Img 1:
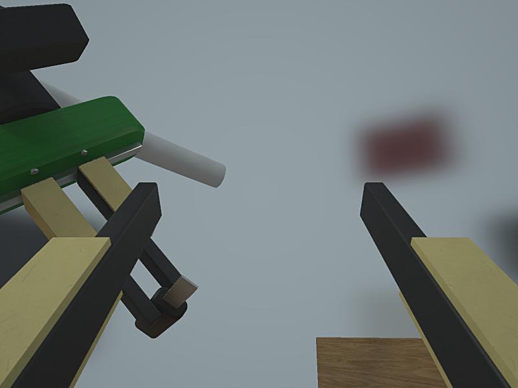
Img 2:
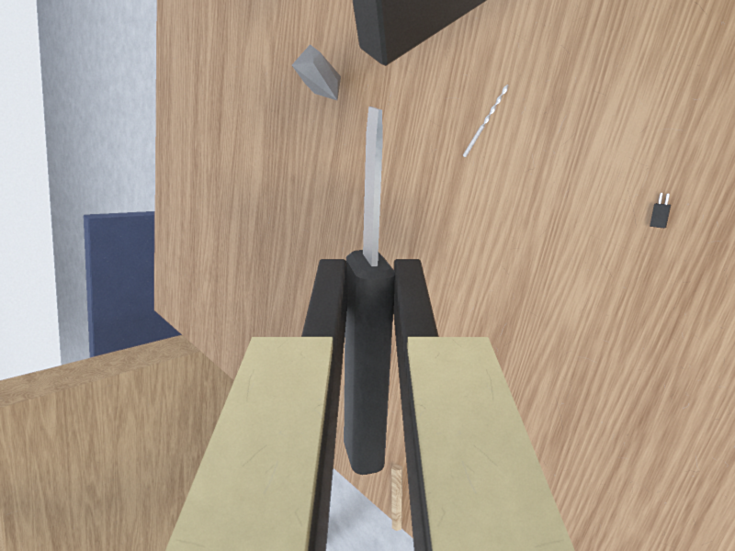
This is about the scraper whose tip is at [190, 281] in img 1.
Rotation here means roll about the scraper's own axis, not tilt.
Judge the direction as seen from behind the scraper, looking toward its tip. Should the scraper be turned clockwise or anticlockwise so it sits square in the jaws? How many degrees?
15° anticlockwise
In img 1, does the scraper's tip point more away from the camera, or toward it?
toward
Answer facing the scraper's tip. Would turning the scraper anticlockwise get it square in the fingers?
no
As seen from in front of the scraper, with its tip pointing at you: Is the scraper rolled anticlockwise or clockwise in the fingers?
anticlockwise
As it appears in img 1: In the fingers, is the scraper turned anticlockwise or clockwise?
anticlockwise
